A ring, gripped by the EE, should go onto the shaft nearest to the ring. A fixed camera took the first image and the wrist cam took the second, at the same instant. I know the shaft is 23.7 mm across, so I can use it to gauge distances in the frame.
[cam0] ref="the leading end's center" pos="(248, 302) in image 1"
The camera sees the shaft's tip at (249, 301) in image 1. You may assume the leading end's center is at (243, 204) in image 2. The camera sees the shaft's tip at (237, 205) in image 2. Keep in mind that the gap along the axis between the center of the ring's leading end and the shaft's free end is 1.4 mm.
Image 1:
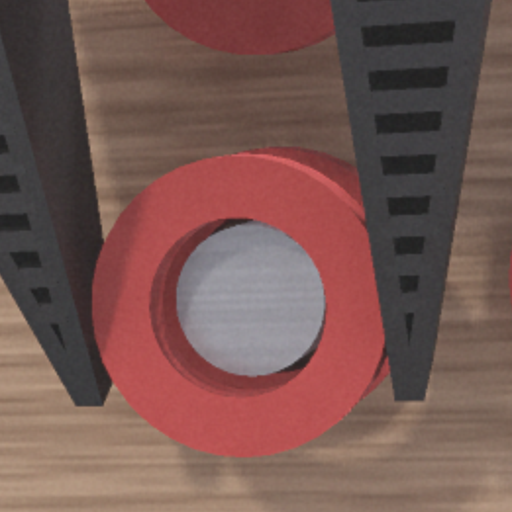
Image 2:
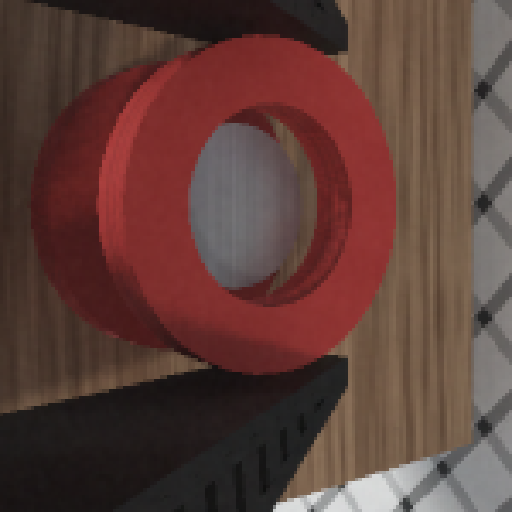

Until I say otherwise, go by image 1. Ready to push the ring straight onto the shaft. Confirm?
Yes. It's lined up and straight, so push it straight on.

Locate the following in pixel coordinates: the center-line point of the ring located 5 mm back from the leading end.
(241, 306)

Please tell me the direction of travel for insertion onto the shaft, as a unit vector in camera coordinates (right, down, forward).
[0.29, -0.15, 0.94]

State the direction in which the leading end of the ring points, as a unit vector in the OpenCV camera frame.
[0.29, -0.15, 0.94]

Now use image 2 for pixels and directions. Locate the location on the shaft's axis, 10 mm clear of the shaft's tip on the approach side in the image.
(279, 205)

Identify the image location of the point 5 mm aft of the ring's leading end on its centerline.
(263, 204)

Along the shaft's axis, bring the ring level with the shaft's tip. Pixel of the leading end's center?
(238, 204)

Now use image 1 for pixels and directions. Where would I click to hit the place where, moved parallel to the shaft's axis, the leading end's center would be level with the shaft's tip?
(250, 301)
